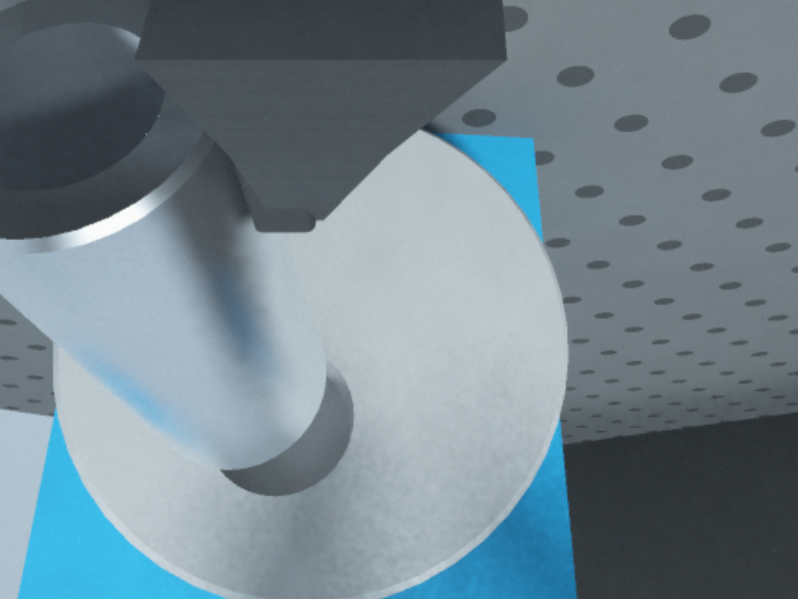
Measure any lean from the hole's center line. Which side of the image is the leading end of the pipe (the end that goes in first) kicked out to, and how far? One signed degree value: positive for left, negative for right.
-8.4°
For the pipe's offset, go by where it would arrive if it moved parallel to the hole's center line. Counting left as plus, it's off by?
7 mm
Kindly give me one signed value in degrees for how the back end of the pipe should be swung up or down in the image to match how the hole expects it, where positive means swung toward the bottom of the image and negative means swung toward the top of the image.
+4.4°
